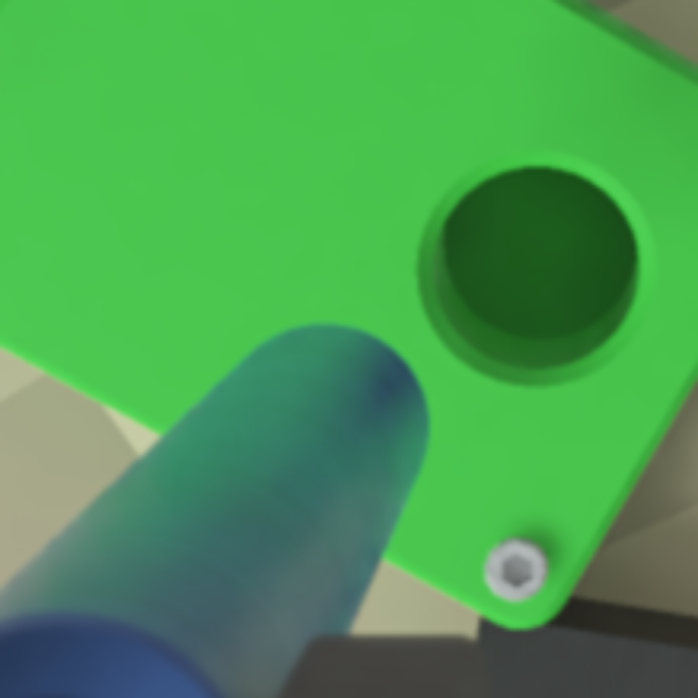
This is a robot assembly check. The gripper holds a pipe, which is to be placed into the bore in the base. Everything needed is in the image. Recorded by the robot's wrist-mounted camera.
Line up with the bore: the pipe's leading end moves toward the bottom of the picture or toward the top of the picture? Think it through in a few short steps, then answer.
Leading end at [323, 428], bore at [536, 269]
Gap along the axis ≈ 34.8 mm
Pushed straight in, it lands at [354, 368]
Its miss has a component of 95.8 px toward the bottom of the picture
Scale that way ≈ 10.91 px/mm
Offset = 95.8 / 10.91 = 8.8 mm
Answer: up
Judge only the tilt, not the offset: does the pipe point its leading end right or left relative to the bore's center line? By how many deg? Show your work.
Leading end at [323, 428]
50 mm back along its center line: [259, 519]
If it were straight, that would be at [264, 544]
The difference has a component of 4.0 px left
At about 15.31 px/mm, that's 4.0 / 15.31 = 0.3 mm
Its back end leans asin(0.3 / 50) = 0° that way
Answer: 0 degrees
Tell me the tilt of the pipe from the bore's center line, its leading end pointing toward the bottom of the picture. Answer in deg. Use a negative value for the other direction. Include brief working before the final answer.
Leading end at [323, 428]
50 mm back along its center line: [259, 519]
If it were straight, that would be at [264, 544]
The difference has a component of 25.6 px toward the top of the picture
At about 14.82 px/mm, that's 25.6 / 14.82 = 1.7 mm
Its back end leans asin(1.7 / 50) = 2° that way, so its leading end points toward the bottom of the picture
Answer: 2
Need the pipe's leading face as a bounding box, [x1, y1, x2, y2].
[216, 324, 429, 531]
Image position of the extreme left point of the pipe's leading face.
[216, 430]
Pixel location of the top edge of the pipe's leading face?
[322, 323]
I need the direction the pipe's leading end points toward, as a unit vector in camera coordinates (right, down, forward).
[-0.13, -0.02, 0.99]
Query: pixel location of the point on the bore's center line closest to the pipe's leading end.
[528, 316]
